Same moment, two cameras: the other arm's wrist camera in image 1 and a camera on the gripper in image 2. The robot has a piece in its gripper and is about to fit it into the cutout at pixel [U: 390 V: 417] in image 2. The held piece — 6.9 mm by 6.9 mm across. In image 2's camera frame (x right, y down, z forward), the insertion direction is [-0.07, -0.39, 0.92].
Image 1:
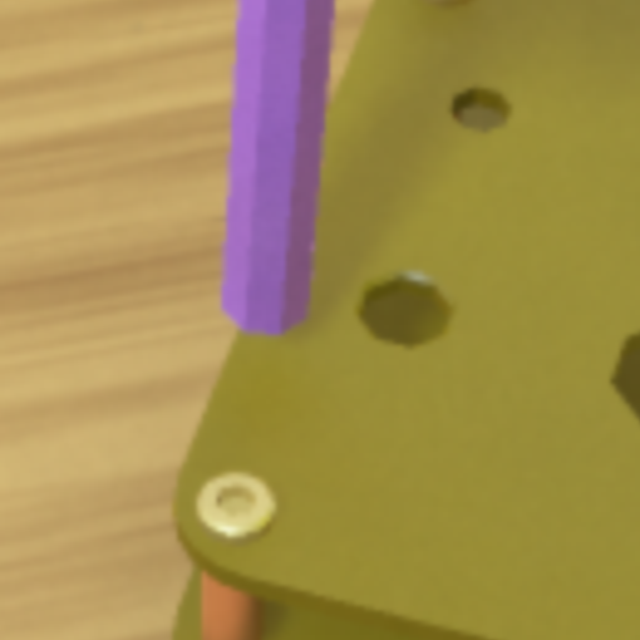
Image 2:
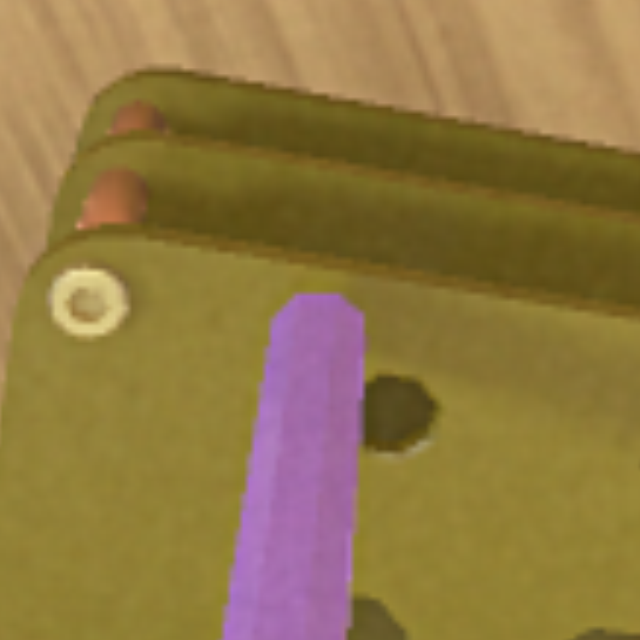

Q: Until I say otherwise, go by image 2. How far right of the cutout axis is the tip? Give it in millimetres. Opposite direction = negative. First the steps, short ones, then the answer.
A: Tip at (319, 330), cutout at (390, 417)
Gap along the axis ≈ 5.1 mm
Pushed straight in, it lands at (321, 297)
Its miss has a component of 69.9 px left
Scale that way ≈ 12.65 px/mm
Offset = 69.9 / 12.65 = 5.5 mm
Answer: -5.5

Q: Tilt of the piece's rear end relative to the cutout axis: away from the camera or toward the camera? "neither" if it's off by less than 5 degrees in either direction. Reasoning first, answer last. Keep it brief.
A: Tip at (319, 330)
30 mm back along its center line: (290, 595)
If it were straight, that would be at (309, 585)
The difference has a component of 9.1 px away from the camera
At about 13.63 px/mm, that's 9.1 / 13.63 = 0.7 mm
Its rear end leans asin(0.7 / 30) = 1° that way, so its tip points toward the camera
Answer: neither

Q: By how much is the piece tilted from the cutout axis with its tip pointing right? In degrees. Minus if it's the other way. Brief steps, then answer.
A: Tip at (319, 330)
30 mm back along its center line: (290, 595)
If it were straight, that would be at (309, 585)
The difference has a component of 18.5 px left
At about 16.87 px/mm, that's 18.5 / 16.87 = 1.1 mm
Its rear end leans asin(1.1 / 30) = 2° that way, so its tip points right
Answer: +2

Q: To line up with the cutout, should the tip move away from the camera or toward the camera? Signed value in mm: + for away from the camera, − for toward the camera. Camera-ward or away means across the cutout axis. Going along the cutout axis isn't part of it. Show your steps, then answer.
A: Image 2: tip at (319, 330), cutout at (390, 417)
Image 1: tip at (265, 303), cutout at (406, 308)
Let g be the gap along the axis, d the offset away from image 2's camera, and s the offset to the right in image 2
s ≈ -5.5 mm
In image 2 it looks -6.7 mm out along the axis: 0.55 g + 0.84 d + 0.03 s = -6.7
In image 1 it looks -0.6 mm out along the axis: 0.67 g - 0.01 d + 0.74 s = -0.6
Solving: g = 5.0 mm, d = -11.1 mm
Answer: +11.1
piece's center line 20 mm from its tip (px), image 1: (278, 131)
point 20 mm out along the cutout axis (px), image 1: (421, 134)
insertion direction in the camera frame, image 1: [-0.03, 0.58, 0.81]
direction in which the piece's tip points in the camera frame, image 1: [-0.05, 0.55, 0.83]
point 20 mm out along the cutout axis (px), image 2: (395, 575)
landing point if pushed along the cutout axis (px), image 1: (263, 345)
